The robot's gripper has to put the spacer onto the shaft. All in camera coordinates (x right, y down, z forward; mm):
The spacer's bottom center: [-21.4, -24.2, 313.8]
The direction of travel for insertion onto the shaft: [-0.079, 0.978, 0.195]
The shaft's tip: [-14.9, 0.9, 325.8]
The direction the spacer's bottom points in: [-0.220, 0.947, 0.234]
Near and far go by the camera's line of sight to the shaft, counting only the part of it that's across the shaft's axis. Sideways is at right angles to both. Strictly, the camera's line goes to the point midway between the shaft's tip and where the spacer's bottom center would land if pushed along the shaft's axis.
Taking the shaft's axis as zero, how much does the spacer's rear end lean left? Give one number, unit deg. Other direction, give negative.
-8
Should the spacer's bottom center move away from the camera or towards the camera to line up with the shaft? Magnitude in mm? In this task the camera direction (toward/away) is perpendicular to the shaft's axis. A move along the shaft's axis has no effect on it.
away, 6.4 mm
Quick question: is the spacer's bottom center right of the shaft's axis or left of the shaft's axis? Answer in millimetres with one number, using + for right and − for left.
-8.9
